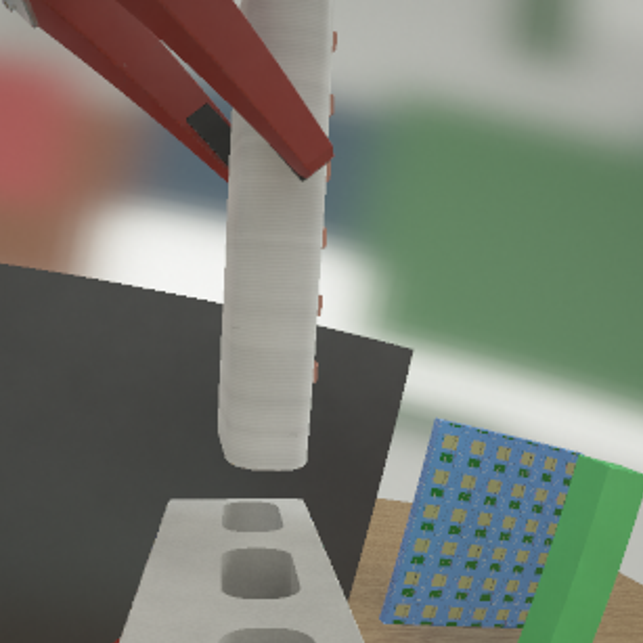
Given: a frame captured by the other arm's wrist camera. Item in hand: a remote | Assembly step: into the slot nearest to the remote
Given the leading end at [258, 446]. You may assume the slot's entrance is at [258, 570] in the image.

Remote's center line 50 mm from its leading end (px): [273, 188]
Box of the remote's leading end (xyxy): [219, 426, 303, 470]
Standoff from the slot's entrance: 26.8 mm
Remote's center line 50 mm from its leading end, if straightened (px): [258, 191]
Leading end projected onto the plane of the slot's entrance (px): [257, 575]

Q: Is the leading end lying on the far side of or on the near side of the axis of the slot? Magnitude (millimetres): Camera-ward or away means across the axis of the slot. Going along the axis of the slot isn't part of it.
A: Near side, 3.0 mm

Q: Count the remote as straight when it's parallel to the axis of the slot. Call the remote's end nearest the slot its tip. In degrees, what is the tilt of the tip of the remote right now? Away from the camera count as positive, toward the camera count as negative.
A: +6.8°

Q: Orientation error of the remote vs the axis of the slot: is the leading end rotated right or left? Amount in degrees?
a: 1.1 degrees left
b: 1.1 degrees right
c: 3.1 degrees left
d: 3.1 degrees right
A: c

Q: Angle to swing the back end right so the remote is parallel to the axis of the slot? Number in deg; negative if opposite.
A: -3.1

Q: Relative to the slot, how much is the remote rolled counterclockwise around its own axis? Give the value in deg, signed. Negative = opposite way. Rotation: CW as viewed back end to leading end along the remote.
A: 5.4
